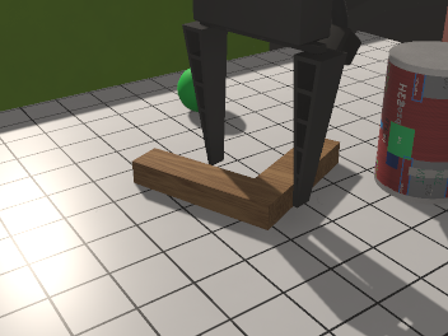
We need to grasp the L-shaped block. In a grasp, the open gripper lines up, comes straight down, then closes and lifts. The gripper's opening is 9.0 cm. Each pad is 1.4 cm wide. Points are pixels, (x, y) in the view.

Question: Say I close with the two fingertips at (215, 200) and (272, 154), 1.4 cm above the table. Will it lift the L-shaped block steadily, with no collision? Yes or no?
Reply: Yes
